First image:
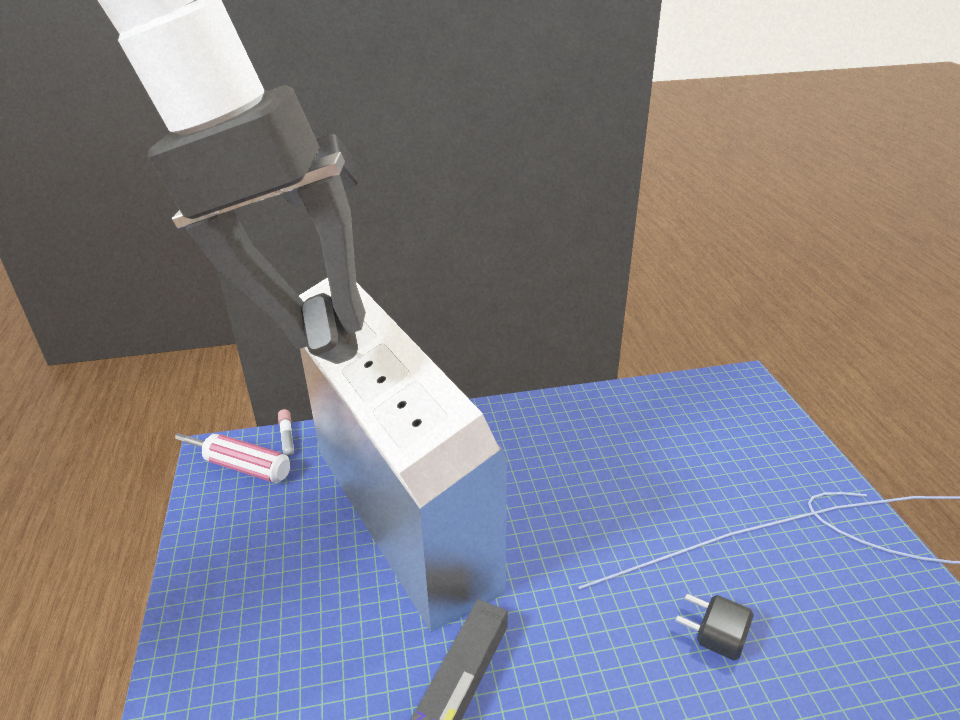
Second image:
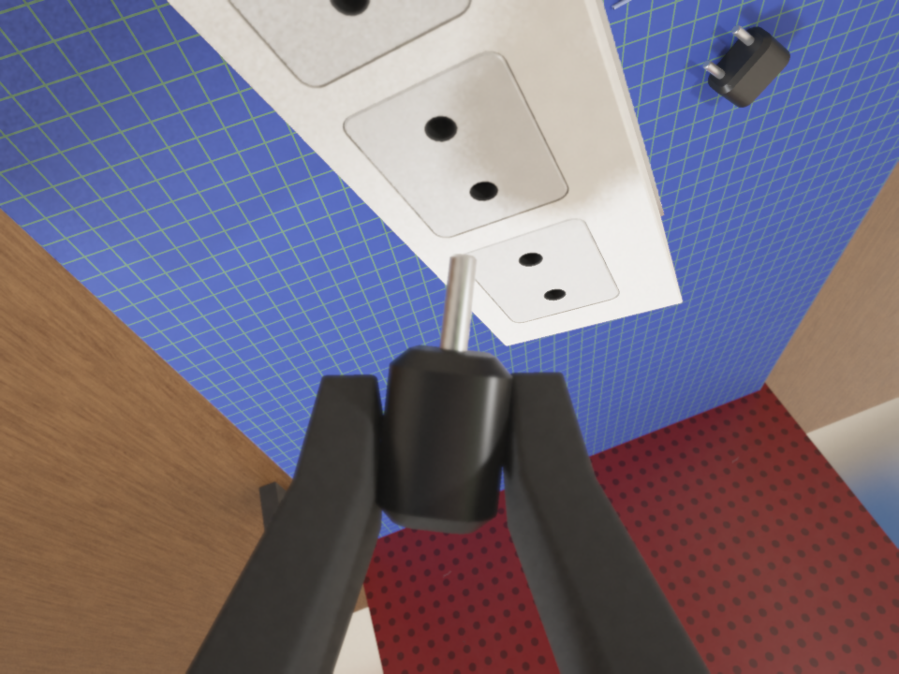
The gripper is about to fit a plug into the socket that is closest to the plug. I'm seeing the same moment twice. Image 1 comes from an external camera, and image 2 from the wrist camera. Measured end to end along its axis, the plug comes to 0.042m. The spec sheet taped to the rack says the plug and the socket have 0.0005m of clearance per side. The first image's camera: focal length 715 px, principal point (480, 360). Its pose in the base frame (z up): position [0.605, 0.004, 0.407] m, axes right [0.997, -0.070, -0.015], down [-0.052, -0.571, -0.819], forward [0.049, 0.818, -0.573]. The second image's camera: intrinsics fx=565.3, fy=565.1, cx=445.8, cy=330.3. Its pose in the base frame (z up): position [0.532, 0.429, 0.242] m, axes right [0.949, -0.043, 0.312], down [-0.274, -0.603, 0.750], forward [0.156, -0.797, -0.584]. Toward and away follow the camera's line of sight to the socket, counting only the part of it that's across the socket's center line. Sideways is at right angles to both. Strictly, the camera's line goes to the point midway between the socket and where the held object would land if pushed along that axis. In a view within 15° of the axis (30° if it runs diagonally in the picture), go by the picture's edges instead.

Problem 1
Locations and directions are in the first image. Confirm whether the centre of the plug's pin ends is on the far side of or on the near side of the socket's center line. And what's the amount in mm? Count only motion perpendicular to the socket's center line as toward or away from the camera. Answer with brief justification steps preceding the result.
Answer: The first image: leading end at (355, 341), socket at (374, 371)
The second image: leading end at (463, 263), socket at (463, 162)
Let g be the gap along the axis, d the offset away from the first image's camera, and s the offset to the right in the first image
s ≈ -0.3 mm
In the first image it looks 20.7 mm out along the axis: 0.77 g + 0.64 d = 20.7
In the second image it looks 16.8 mm out along the axis: 0.71 g - 0.67 d - 0.23 s = 16.8
Solving: g = 25.3 mm, d = 1.9 mm
So: 1.9 mm to the far side
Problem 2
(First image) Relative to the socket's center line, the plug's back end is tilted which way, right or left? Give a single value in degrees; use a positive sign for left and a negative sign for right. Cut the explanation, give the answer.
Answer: 17
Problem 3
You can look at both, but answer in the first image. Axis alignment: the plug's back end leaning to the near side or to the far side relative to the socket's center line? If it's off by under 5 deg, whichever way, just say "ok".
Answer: Near side
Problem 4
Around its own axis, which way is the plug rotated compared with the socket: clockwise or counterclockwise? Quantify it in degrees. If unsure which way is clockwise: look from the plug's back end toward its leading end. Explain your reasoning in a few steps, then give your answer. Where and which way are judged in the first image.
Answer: Across its leading end, its midline runs from (352, 324) to (359, 360)
Matched to the socket, that would run from (344, 329) to (367, 354)
So it's rolled about 28° clockwise
So: 28 deg clockwise
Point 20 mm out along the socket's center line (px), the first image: (361, 349)
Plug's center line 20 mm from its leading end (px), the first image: (338, 333)
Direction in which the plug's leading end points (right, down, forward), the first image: [0.35, 0.23, 0.91]
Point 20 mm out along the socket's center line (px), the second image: (467, 243)
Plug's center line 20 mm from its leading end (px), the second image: (450, 377)
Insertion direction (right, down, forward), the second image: [-0.02, -0.88, 0.48]
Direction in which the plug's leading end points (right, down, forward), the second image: [0.11, -0.99, 0.00]
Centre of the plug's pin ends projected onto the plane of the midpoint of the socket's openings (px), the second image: (458, 156)
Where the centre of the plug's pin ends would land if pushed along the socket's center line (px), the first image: (373, 370)
